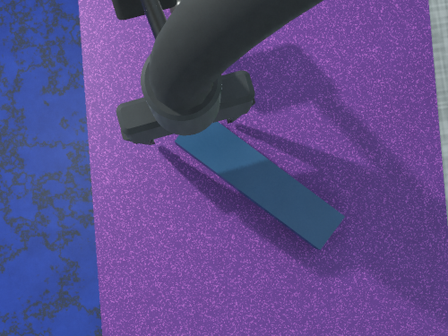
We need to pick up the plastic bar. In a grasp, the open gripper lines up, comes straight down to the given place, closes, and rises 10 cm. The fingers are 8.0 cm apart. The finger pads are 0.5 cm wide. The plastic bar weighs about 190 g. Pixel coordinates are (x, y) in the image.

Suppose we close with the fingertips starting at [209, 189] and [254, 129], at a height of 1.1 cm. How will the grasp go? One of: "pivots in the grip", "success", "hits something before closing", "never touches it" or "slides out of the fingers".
success
